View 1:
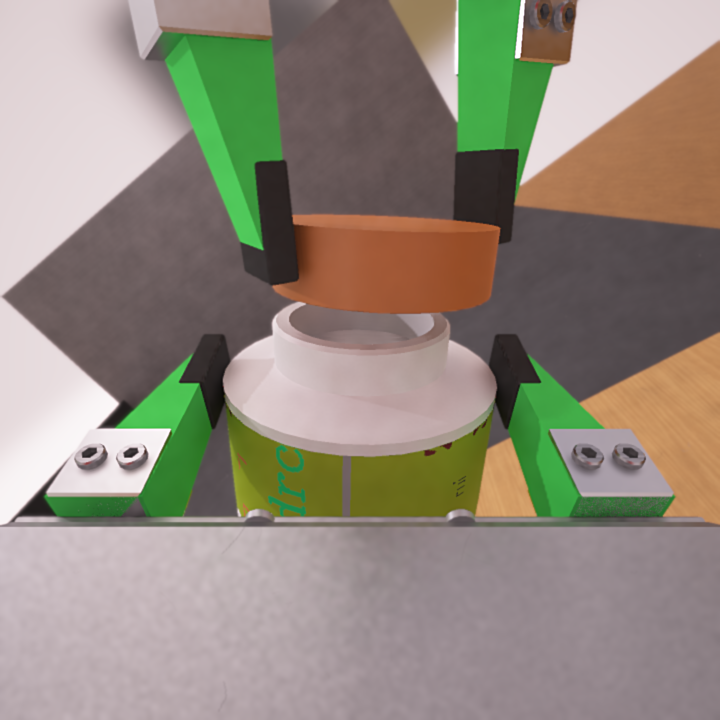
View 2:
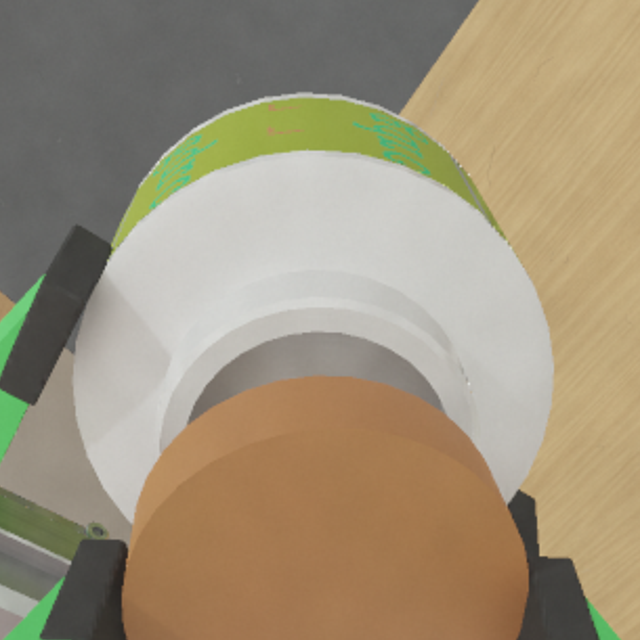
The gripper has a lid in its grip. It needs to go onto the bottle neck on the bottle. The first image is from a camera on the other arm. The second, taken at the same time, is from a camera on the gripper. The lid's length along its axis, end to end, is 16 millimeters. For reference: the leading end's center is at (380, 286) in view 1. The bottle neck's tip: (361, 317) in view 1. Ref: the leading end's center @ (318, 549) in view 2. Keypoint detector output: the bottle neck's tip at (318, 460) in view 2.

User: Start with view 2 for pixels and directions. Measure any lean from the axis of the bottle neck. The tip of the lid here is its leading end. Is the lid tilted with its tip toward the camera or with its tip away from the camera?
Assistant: It's tilted 2° with its tip away from the camera.
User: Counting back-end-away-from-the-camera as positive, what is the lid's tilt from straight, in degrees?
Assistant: -2 degrees
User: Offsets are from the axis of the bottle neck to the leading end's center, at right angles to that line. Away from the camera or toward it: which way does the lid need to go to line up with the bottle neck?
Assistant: toward
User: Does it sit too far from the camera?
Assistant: Yes.
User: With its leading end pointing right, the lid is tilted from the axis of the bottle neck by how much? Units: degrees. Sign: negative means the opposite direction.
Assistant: -3
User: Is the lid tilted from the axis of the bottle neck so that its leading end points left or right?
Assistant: left
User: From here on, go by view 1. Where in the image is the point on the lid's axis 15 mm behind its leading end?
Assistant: (383, 224)
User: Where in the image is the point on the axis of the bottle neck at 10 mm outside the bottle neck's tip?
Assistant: (362, 281)
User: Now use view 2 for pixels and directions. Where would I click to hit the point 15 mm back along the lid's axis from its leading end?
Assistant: (327, 610)
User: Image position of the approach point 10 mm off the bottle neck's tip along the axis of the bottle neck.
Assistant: (320, 496)
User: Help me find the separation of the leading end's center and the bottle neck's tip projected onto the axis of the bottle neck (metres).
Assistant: 0.0107 m
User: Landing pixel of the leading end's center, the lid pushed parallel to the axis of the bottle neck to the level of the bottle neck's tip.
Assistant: (316, 509)
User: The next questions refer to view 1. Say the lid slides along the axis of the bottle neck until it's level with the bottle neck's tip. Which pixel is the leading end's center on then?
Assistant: (378, 326)
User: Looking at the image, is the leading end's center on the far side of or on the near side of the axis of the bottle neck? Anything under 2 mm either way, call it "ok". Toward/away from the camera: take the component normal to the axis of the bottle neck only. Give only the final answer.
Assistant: near side
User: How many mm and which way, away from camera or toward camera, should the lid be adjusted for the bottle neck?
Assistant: 7.2 mm away from the camera.
